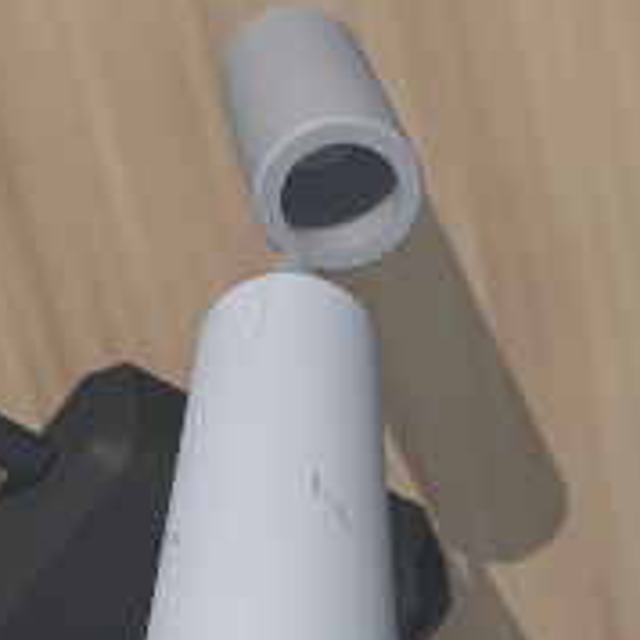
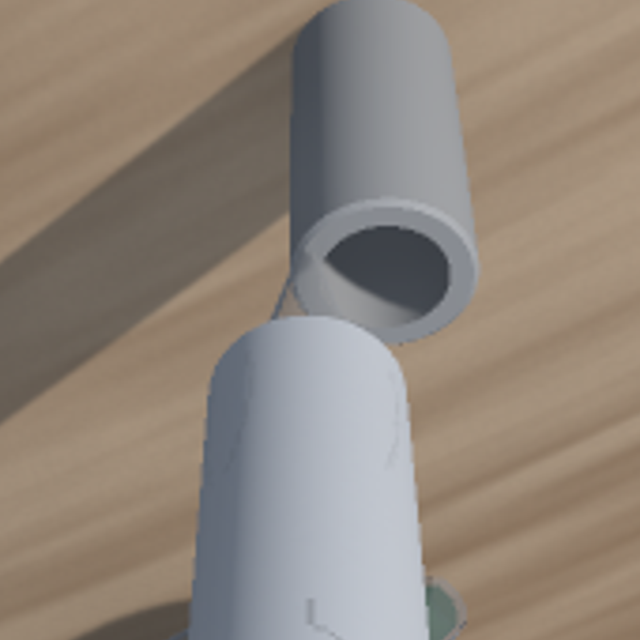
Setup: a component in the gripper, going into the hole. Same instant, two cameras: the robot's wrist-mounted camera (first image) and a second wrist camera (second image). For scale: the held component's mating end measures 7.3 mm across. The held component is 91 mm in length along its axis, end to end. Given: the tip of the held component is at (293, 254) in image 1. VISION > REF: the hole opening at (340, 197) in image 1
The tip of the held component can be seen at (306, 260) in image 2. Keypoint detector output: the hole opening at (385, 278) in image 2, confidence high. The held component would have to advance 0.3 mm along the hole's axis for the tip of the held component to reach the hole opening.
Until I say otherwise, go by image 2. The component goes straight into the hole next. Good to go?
No. Tilt the component's back end 9 degrees away from the camera, pivoting on its leading end. Shift the component 5.1 mm right and 2.0 mm away from the camera. Then slide it straight in.
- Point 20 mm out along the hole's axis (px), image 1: (391, 324)
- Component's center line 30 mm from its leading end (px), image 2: (308, 542)
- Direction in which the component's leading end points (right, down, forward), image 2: [0.00, -0.32, 0.95]
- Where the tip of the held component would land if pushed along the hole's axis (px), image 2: (306, 257)
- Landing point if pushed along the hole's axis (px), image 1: (293, 252)
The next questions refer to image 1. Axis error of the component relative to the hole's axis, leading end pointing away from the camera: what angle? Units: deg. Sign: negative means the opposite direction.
+5
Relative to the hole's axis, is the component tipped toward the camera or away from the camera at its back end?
Toward
